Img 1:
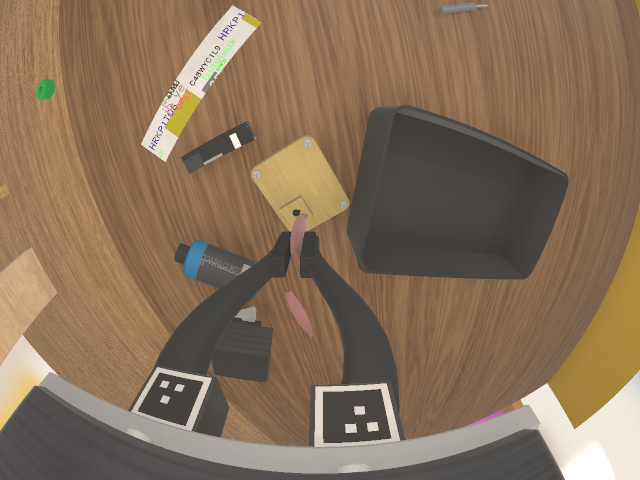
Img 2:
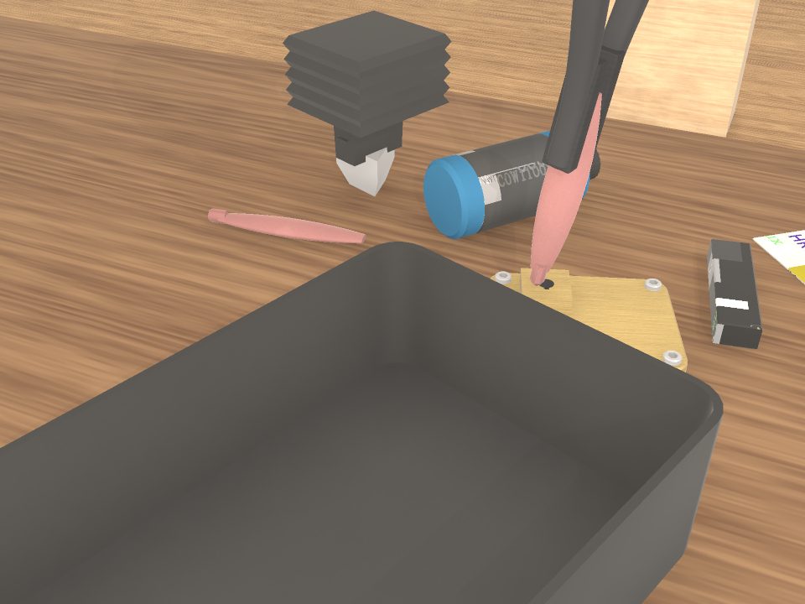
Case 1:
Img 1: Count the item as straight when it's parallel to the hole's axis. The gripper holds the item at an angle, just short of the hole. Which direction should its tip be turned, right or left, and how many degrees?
Left, 4 degrees
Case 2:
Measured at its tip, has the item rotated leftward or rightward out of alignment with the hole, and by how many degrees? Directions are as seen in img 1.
Rightward, 4°
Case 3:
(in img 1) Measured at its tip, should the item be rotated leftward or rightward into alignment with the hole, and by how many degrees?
Leftward, 4°
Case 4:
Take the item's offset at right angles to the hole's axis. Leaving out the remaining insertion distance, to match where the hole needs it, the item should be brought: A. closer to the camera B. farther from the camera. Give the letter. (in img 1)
A
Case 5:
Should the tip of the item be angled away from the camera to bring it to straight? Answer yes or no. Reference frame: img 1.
no
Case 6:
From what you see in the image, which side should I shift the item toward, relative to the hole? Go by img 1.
The left
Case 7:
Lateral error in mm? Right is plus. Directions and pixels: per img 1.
5.7 mm
